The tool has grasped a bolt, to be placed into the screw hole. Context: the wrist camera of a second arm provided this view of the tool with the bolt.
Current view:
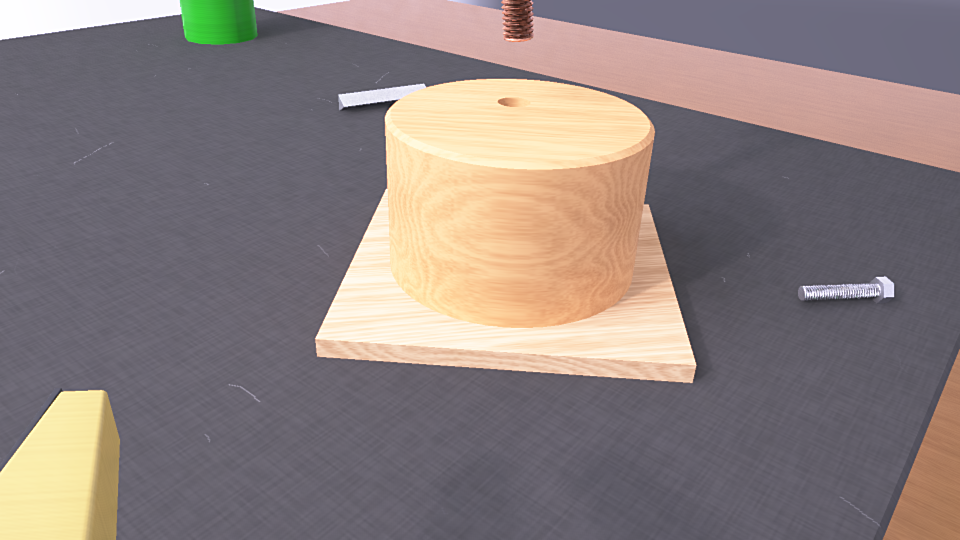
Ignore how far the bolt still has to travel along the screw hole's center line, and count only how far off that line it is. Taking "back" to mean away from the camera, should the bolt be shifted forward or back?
forward

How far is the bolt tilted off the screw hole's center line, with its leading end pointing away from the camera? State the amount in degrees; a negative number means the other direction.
2

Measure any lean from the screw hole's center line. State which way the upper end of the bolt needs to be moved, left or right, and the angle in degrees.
Right, 5 degrees

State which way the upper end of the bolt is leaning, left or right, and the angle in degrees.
Left, 5 degrees

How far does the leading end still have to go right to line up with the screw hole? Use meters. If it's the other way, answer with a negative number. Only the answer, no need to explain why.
-0.0004
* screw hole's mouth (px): (514, 102)
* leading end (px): (518, 38)
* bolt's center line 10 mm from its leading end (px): (517, 10)
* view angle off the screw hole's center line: 73°
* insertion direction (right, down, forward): [-0.03, 0.87, 0.49]
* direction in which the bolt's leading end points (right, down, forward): [0.06, 0.85, 0.53]
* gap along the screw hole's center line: 0.0235 m
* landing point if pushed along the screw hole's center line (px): (515, 98)
